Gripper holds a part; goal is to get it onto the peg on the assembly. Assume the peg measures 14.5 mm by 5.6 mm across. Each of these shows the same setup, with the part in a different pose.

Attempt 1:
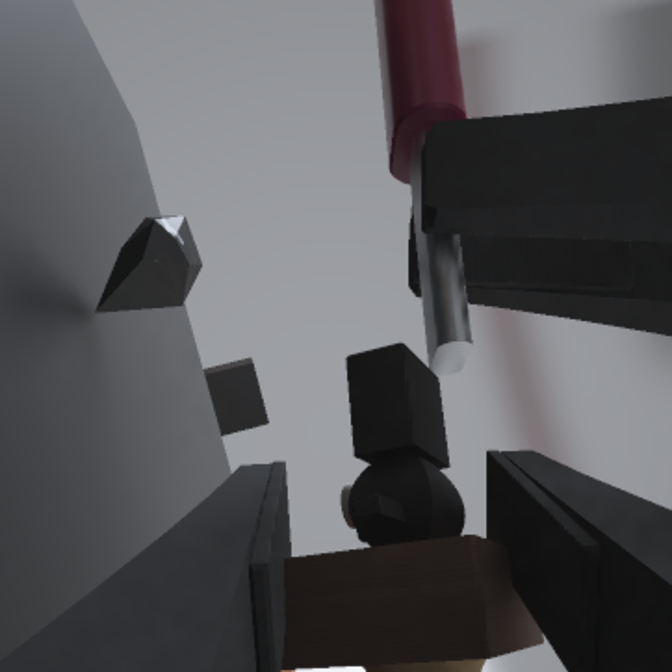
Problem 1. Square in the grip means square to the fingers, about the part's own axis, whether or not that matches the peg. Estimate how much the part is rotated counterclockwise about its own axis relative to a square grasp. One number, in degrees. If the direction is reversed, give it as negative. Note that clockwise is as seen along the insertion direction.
+25
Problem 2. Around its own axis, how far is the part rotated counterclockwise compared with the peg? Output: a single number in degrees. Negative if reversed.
+25
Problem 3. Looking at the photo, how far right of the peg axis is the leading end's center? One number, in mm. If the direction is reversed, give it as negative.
-9
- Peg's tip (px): [450, 359]

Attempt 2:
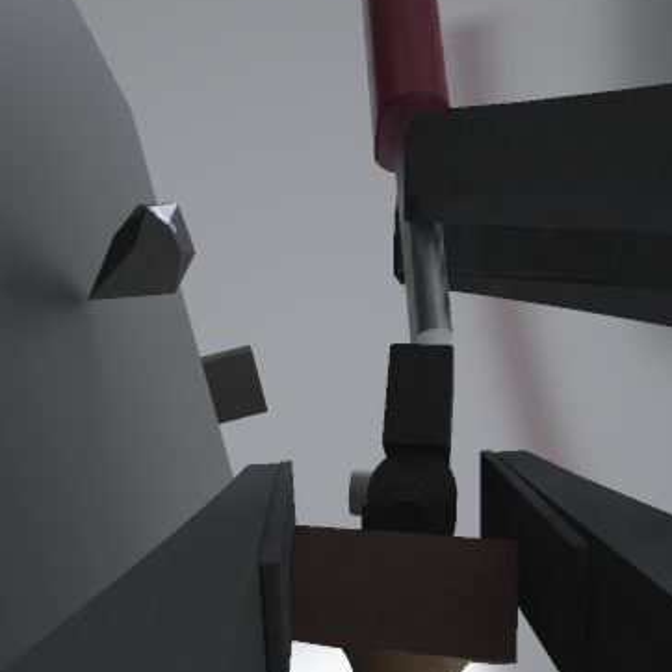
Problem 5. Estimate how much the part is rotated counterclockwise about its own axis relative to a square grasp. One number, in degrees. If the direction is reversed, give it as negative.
+9
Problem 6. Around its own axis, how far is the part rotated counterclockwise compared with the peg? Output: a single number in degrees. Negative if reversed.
+9
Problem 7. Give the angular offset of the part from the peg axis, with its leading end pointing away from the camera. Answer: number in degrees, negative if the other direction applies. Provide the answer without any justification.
+4
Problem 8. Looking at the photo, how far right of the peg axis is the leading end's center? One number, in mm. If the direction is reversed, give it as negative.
-2
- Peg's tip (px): [431, 346]

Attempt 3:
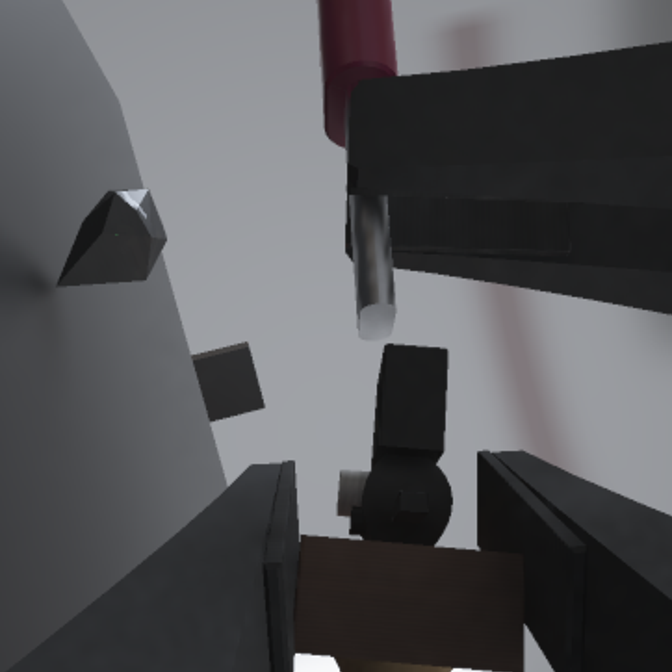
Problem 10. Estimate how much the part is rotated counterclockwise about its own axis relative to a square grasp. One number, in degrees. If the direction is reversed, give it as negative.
0
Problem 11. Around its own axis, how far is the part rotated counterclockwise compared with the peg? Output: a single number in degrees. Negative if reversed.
0
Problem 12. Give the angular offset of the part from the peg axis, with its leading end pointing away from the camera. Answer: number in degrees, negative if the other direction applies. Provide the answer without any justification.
+1
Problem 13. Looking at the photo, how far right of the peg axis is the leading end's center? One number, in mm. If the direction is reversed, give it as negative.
+5
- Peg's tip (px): [376, 323]

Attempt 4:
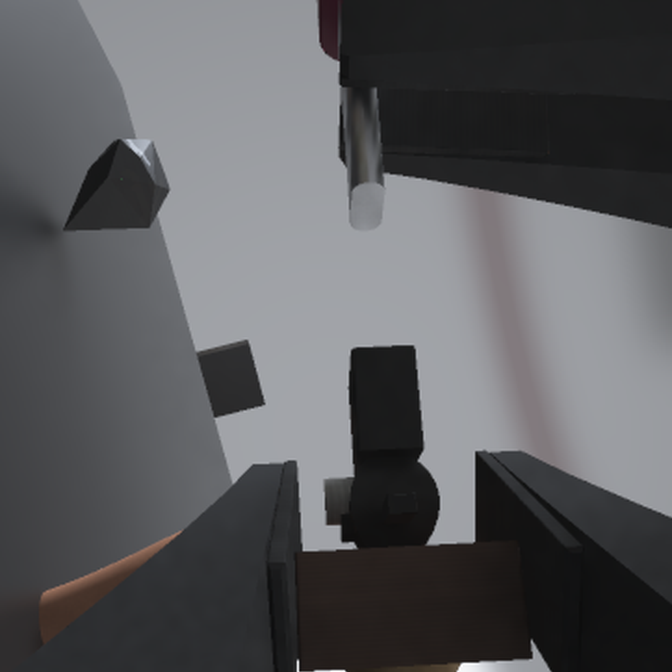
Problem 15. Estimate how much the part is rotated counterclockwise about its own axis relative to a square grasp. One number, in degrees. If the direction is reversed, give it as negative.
0
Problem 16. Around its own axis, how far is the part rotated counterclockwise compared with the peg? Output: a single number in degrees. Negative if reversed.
0
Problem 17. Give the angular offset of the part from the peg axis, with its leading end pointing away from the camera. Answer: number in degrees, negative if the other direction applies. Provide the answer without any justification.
0
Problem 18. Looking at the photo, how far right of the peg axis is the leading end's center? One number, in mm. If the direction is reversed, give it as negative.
0
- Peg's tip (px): [367, 208]
